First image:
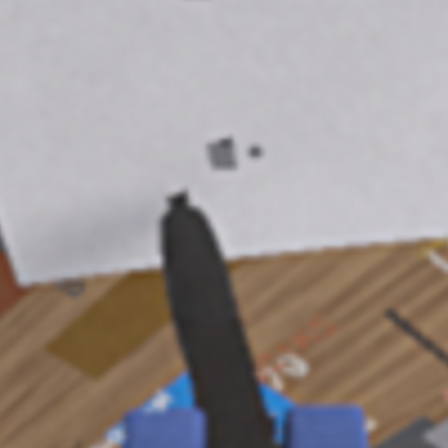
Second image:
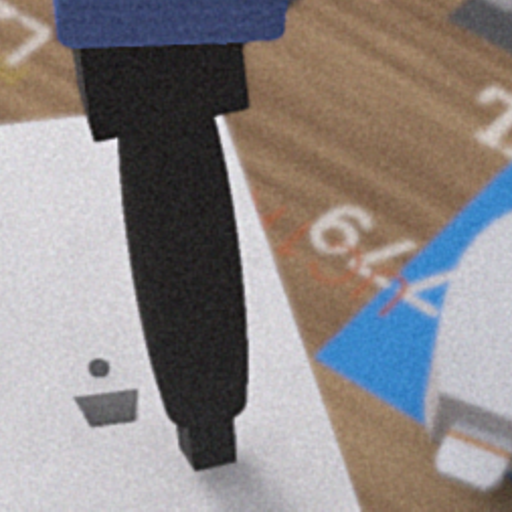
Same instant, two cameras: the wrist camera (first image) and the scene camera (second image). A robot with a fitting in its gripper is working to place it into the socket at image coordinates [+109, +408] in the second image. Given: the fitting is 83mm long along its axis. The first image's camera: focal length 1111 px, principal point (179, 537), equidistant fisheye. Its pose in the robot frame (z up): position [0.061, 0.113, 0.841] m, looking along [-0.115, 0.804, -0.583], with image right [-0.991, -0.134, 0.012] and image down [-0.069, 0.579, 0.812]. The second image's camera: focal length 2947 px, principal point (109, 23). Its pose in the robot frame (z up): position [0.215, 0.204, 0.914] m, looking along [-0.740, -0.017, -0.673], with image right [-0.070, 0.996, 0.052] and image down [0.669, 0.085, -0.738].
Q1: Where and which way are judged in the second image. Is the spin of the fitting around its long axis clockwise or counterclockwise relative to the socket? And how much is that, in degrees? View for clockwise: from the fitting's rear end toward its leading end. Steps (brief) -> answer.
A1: Across its leading end, its midline runs from (183, 461) to (240, 448)
Matched to the socket, that would run from (183, 462) to (239, 448)
So it's rolled about 1° clockwise
Answer: 1 degree clockwise
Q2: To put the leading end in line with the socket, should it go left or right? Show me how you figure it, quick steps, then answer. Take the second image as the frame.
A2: Leading end at (211, 455), socket at (109, 408)
Gap along the axis ≈ 0.7 mm
Pushed straight in, it lands at (211, 460)
Its miss has a component of 105.9 px right
Scale that way ≈ 11.2 px/mm
Offset = 105.9 / 11.2 = 9.5 mm
Answer: Left
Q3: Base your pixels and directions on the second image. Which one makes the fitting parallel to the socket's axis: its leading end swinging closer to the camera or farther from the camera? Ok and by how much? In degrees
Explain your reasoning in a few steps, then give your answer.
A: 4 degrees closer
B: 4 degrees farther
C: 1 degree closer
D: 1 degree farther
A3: Leading end at (211, 455)
30 mm back along its center line: (176, 198)
If it were straight, that would be at (239, 220)
The difference has a component of 20.1 px farther from the camera
At about 8.74 px/mm, that's 20.1 / 8.74 = 2.3 mm
Its rear end leans asin(2.3 / 30) = 4° that way, so its leading end points closer to the camera
Answer: B
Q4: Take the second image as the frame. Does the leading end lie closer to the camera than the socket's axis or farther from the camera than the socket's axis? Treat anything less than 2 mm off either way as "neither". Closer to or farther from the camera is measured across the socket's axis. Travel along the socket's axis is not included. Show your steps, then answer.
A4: The second image: leading end at (211, 455), socket at (109, 408)
The first image: leading end at (178, 205), socket at (222, 155)
Let g be the gap along the axis, d the offset away from the second image's camera, and s the offset to the right in the second image
s ≈ 9.5 mm
In the second image it looks -3.4 mm out along the axis: 0.65 g + 0.76 d - 0.02 s = -3.4
In the first image it looks -6.8 mm across the axis (right is positive): 0.97 d - 0.23 s = -6.8
Solving: g = 0.6 mm, d = -4.8 mm
Answer: Closer
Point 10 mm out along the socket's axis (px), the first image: (225, 196)
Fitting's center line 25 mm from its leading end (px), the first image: (200, 296)
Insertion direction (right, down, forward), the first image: [-0.01, -0.81, 0.58]
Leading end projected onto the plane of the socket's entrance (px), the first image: (178, 203)
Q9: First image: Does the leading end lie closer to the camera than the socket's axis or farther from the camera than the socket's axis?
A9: Farther
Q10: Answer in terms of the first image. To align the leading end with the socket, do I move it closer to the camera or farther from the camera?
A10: Closer
